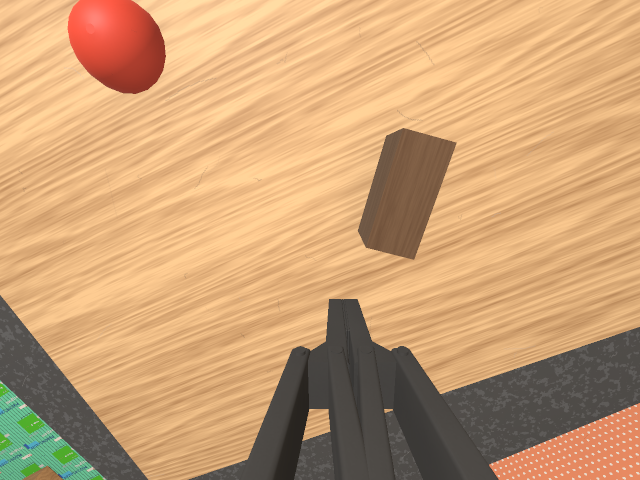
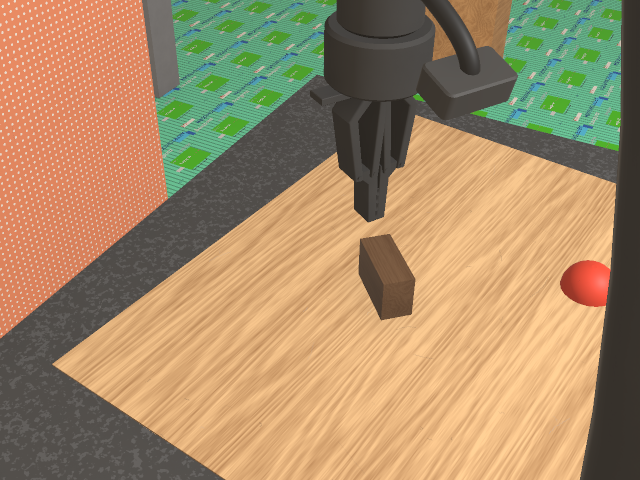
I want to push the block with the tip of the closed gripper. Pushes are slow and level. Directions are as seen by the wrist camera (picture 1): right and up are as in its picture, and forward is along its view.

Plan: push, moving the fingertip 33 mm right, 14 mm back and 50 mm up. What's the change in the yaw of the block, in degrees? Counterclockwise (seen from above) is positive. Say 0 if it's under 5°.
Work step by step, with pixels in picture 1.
The push goes from (343, 316) to (405, 232).
In picture 1, it goes mostly up.
The center of mass is at (399, 193).
The push's line passes right of the center of mass.
Pushing up, right of the center of mass, turns it counterclockwise.
Answer: 18

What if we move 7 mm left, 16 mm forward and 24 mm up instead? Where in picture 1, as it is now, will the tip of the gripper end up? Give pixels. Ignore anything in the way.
(330, 273)

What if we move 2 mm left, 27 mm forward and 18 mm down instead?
(336, 331)

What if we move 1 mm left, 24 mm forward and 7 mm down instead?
(338, 317)
